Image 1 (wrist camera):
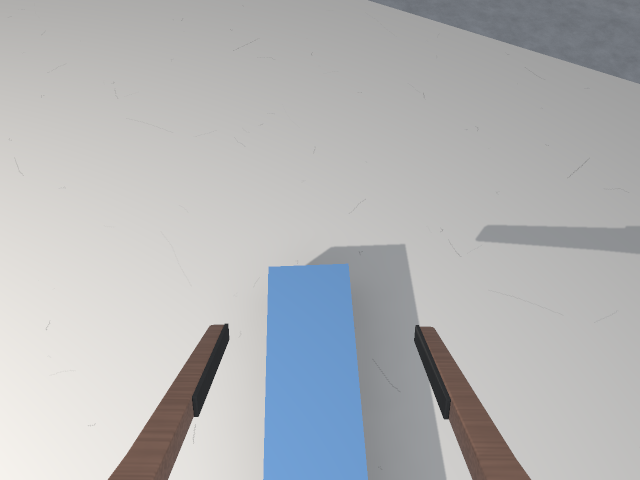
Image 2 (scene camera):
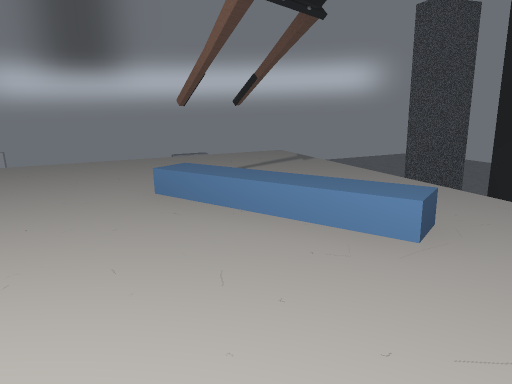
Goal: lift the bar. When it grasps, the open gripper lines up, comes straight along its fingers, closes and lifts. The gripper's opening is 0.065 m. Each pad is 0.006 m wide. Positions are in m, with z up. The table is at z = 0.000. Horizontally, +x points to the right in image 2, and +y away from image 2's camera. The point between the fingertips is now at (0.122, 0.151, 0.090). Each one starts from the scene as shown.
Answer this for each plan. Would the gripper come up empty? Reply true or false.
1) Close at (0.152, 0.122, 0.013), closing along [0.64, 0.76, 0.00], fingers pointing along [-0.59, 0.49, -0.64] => false
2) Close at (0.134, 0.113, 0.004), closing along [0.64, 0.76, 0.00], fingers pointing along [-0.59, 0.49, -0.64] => true
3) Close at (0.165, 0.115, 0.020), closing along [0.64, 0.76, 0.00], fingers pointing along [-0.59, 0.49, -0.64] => false
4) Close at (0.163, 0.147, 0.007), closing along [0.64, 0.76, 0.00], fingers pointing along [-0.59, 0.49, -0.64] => true
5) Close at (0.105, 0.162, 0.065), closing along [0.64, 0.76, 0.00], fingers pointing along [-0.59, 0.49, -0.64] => true
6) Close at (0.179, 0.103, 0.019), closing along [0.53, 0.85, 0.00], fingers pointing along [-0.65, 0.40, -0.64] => false
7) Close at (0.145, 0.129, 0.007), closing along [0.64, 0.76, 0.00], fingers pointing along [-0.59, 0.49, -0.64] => false
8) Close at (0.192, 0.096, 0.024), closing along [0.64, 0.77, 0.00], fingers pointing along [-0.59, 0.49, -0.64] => false
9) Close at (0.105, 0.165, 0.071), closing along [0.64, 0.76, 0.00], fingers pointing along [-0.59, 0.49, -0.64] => true
